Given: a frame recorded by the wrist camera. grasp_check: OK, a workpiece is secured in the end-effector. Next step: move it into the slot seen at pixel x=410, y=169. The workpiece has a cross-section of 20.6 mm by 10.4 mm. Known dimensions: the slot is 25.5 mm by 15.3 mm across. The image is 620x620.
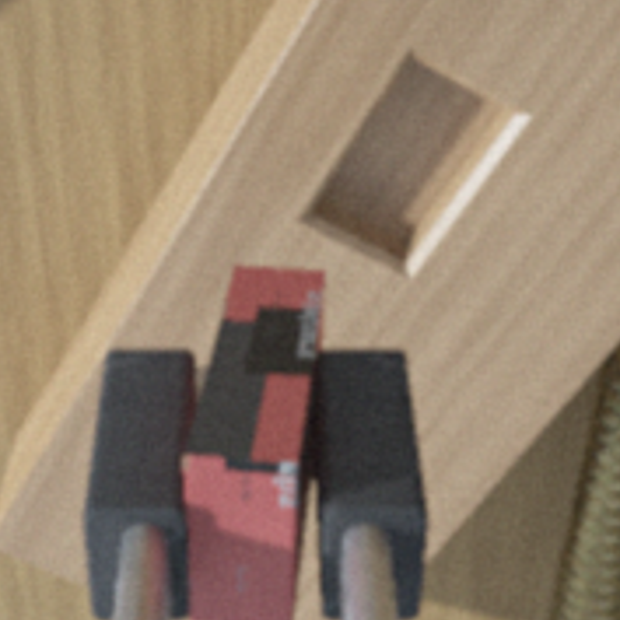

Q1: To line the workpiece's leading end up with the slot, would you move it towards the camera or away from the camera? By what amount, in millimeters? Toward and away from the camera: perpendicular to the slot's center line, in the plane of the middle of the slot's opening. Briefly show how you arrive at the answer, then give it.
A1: Tip at [278, 343], slot at [410, 169]
Gap along the axis ≈ 27.1 mm
Pushed straight in, it lands at [286, 227]
Its miss has a component of 57.3 px away from the camera
Scale that way ≈ 6.75 px/mm
Offset = 57.3 / 6.75 = 8.5 mm
Answer: towards, 8.5 mm

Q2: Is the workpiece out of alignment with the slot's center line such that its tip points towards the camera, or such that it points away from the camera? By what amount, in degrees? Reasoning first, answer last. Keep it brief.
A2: If it were straight, the workpiece would be seen about 35° from end-on
It's seen about 32° from end-on
Its back end leans 35 - 32 = 3° towards the camera, so its tip points away from the camera
Answer: away, 3 degrees

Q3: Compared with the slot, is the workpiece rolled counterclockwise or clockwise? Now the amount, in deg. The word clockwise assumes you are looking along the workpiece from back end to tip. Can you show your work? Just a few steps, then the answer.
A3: Across its tip, its midline runs from [234, 340] to [323, 346]
Matched to the slot, that would run from [240, 322] to [316, 364]
So it's rolled about 29° counterclockwise
Answer: counterclockwise, 29 degrees

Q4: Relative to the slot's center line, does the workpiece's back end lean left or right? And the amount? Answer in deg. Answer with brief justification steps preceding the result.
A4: Tip at [278, 343]
30 mm back along its center line: [249, 500]
If it were straight, that would be at [267, 513]
The difference has a component of 17.6 px left
At about 10.02 px/mm, that's 17.6 / 10.02 = 1.8 mm
Its back end leans asin(1.8 / 30) = 3° that way, so its tip points right
Answer: left, 3 degrees

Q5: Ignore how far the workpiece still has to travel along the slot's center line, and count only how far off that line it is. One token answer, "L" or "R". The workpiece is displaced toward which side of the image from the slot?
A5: L

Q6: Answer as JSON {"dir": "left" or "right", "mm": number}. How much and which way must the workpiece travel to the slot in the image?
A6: {"dir": "right", "mm": 16.1}

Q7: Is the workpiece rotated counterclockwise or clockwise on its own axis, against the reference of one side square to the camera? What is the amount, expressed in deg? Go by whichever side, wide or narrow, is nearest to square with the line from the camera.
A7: counterclockwise, 8 degrees

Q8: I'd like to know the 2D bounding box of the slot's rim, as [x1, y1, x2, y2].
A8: [308, 61, 516, 268]

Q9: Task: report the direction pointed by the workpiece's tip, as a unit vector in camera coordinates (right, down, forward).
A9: [0.11, -0.52, 0.85]

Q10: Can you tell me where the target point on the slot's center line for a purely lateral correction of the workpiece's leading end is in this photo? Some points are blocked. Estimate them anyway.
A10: [418, 281]

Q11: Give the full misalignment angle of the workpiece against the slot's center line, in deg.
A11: 4 degrees
